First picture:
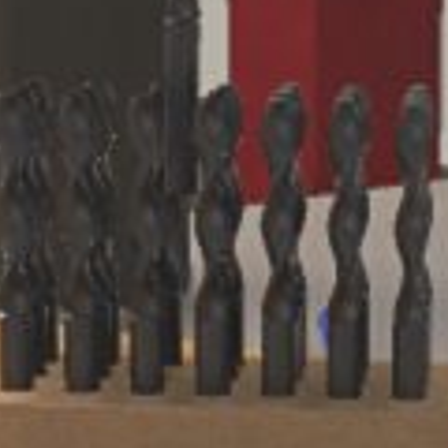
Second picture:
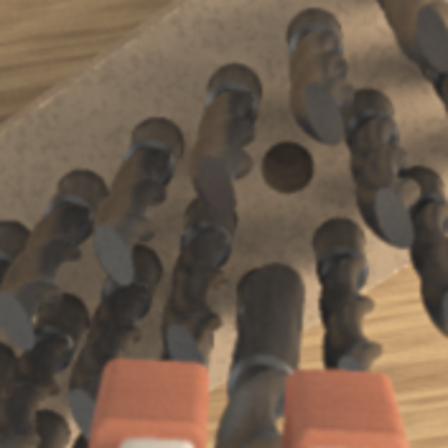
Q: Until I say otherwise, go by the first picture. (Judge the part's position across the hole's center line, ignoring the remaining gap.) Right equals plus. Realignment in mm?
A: -6.3 mm

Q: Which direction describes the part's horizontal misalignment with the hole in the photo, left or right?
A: Right

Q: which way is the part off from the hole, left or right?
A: right

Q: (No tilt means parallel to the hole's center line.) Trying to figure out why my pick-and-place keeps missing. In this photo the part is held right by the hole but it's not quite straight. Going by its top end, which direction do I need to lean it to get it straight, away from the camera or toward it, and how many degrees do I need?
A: Away from the camera, 1.6°

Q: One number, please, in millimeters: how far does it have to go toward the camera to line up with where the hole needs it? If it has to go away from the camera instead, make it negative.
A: +4.6 mm

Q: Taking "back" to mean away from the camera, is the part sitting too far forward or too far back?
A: too far back

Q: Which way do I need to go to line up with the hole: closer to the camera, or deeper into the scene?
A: Closer to the camera.
